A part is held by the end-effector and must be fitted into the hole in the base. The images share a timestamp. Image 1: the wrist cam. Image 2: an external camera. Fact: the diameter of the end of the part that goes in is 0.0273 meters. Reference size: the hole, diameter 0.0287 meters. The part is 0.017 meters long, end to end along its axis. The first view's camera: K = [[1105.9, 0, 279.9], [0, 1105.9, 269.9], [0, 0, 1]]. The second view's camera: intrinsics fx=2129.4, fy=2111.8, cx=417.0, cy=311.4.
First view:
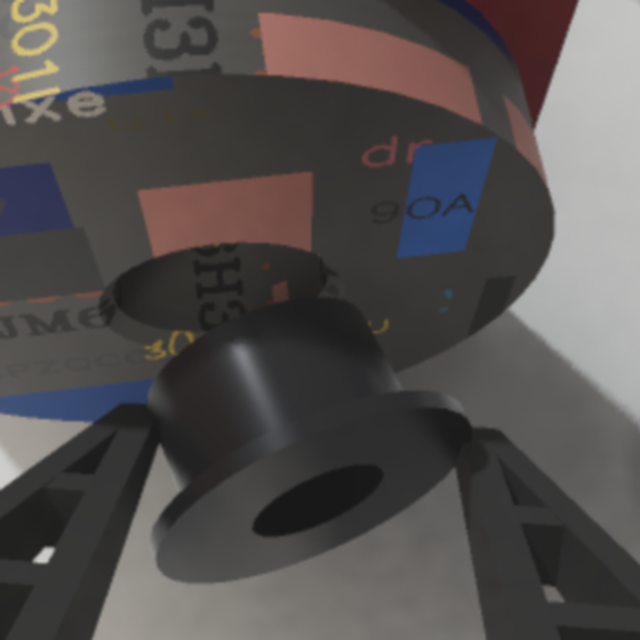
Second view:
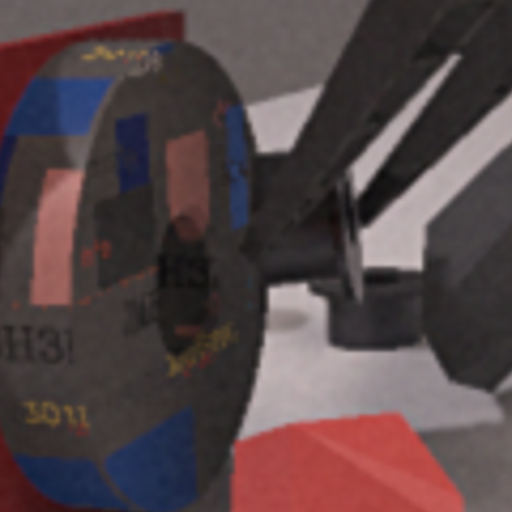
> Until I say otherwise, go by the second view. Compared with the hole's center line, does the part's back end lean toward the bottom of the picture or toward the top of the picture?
Up

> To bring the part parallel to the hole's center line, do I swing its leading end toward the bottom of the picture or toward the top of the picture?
Up

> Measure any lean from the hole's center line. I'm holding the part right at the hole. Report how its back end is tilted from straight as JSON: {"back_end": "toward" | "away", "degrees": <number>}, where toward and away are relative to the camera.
{"back_end": "away", "degrees": 14}

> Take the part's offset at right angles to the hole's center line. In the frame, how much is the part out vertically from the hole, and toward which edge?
14 mm, toward the top edge

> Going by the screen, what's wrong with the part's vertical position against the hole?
It's high

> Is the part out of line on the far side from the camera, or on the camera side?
On the far side from the camera, 1 mm.

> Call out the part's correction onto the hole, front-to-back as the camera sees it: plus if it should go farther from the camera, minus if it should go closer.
-1 mm
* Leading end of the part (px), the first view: (259, 368)
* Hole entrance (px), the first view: (222, 301)
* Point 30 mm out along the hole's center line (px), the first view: (246, 526)
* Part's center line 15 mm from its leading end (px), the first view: (309, 482)
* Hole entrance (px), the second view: (189, 285)
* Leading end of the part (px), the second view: (263, 220)
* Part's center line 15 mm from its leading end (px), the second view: (337, 212)
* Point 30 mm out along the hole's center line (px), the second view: (328, 291)
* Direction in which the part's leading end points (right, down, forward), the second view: [-0.99, 0.11, 0.07]
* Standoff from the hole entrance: 15 mm
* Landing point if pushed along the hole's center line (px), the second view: (193, 218)
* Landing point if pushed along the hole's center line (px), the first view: (245, 252)
